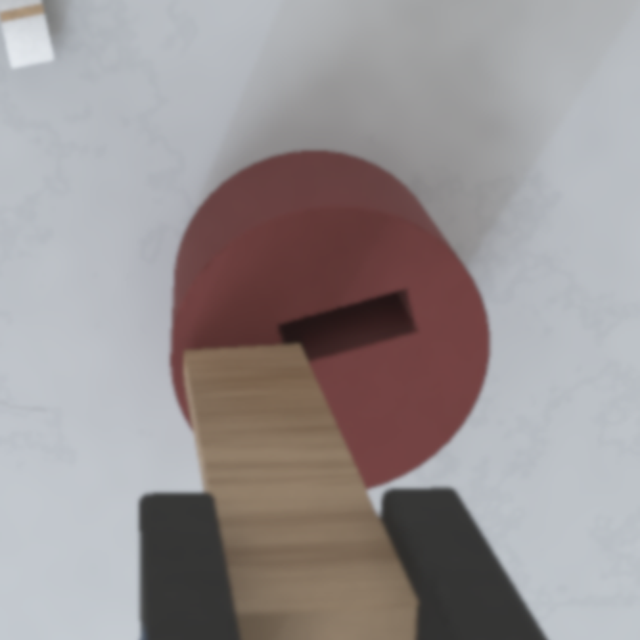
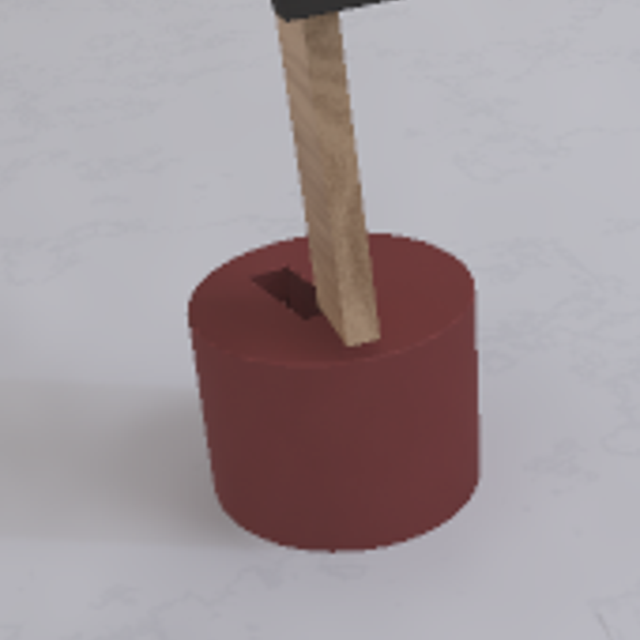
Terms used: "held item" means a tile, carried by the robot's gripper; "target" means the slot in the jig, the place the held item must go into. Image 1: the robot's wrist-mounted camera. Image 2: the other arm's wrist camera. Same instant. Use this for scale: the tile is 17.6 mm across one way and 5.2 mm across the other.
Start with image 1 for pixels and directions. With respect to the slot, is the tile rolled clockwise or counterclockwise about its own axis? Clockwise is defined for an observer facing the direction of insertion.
clockwise
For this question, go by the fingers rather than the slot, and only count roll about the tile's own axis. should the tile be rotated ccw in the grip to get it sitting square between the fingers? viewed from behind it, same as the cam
no
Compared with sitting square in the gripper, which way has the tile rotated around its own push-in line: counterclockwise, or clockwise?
It has rotated counterclockwise, by 2 degrees.
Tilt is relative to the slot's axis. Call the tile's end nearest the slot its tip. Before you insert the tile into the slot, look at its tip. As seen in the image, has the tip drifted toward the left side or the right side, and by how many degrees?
The left side, 4 degrees
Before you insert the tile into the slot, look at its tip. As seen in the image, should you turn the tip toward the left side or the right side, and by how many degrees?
The right side, 4 degrees
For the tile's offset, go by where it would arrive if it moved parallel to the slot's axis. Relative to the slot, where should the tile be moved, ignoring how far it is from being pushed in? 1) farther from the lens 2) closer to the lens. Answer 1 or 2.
2
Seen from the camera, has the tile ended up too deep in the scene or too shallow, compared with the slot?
Too deep
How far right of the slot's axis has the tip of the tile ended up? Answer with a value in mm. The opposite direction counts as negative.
-16.5
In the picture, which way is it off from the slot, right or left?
left
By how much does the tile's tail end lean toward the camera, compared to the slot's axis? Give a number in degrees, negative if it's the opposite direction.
1
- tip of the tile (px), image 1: x=241, y=362
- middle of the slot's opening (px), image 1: x=347, y=328
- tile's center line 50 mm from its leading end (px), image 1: x=292, y=529
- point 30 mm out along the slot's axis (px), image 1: x=377, y=416
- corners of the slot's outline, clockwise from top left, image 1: x=277, y=325, x=406, y=288, x=417, y=332, x=289, y=367
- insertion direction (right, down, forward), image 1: [0.07, -0.42, 0.91]
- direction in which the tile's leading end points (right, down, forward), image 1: [0.00, -0.39, 0.92]
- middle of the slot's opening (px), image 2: x=295, y=291
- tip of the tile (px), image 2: x=347, y=322
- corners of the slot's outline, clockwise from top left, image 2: x=249, y=278, x=285, y=265, x=343, y=305, x=305, y=319
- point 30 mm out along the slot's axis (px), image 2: x=277, y=123
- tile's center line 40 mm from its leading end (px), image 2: x=314, y=76
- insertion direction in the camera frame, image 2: [0.14, 0.86, 0.49]
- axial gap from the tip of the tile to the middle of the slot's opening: 0.8 mm
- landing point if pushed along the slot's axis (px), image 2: x=348, y=326
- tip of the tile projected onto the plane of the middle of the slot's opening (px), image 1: x=241, y=360
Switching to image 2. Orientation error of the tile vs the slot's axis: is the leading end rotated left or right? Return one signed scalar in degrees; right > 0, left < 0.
2
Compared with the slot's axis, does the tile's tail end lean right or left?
left
